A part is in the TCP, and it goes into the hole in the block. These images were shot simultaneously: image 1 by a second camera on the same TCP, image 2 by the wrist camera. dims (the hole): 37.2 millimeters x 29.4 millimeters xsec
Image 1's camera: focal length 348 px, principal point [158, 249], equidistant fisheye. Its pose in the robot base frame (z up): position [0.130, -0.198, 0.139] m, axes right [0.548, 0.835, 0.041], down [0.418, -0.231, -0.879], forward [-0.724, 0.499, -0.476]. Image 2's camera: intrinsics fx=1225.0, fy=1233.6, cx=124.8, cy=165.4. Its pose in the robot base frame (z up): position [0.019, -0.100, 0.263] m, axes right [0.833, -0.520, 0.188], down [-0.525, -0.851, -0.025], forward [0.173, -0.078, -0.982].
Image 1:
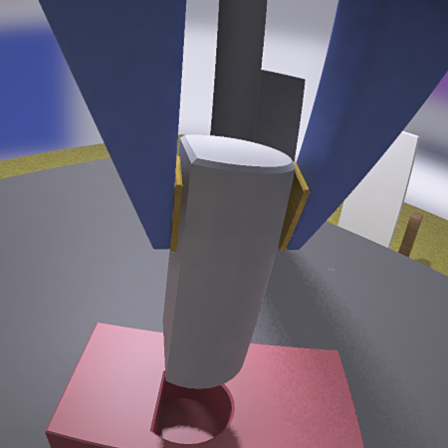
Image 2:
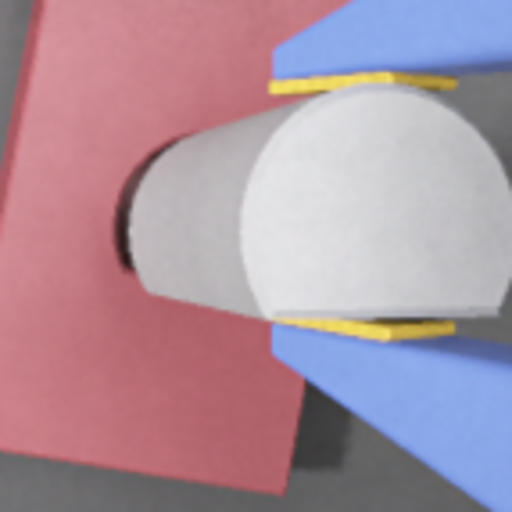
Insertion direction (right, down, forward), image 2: [-0.19, 0.02, 0.98]
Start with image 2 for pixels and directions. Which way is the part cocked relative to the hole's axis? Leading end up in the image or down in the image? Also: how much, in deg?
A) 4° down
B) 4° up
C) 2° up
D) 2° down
D
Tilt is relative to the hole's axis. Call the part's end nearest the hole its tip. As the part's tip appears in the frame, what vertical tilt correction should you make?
Tip tilted up
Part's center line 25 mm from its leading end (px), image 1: [203, 293]
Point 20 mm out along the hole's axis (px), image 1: [191, 370]
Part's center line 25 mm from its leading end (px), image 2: [272, 231]
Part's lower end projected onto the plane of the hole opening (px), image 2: [192, 228]
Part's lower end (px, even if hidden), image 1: [193, 350]
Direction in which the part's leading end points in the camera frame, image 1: [-0.07, 0.88, 0.48]
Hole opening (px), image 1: [186, 403]
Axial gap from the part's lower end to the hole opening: 26.9 mm
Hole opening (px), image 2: [208, 229]
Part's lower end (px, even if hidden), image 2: [229, 231]
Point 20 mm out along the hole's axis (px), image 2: [236, 232]
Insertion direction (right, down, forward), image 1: [-0.04, 0.88, 0.48]
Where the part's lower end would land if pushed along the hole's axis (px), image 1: [186, 396]
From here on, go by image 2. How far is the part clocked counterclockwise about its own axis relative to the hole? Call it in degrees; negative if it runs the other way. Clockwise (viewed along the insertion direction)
11
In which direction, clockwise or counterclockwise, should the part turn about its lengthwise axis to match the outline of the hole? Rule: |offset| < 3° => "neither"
Clockwise
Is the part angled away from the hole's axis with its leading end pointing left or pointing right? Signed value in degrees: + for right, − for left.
0
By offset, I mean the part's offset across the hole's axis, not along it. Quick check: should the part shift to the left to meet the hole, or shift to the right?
It should shift to the right.
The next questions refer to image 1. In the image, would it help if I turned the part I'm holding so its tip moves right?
Yes
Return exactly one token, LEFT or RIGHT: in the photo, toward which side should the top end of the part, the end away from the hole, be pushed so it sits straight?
LEFT
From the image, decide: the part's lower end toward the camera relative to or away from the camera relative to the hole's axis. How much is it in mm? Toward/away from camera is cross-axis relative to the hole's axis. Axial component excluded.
3.4 mm away
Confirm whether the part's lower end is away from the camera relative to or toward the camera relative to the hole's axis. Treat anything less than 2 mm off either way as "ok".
Away
